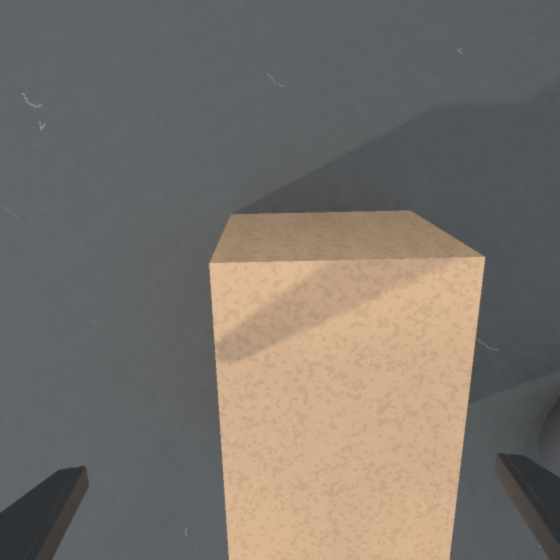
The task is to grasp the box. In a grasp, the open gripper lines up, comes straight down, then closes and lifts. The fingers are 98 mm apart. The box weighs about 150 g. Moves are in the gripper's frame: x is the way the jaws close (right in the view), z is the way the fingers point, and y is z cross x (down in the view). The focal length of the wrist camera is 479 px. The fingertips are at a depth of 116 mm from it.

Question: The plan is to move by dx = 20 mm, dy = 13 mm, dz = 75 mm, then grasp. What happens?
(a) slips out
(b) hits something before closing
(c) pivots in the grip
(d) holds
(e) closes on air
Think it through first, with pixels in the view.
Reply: Open fingertips: (210, 368) and (456, 361)
Their height above the table: 28 mm
Way in: clear.
The fingers overlap it by 45 mm from their tips.
Width at the pads: 74 mm
Once gripped, the pads press on it head-on.
Weight: about 150 g
Center of mass: (329, 371), 3 mm horizontally from the middle of where it's gripped
The pads can hold that.
Answer: d
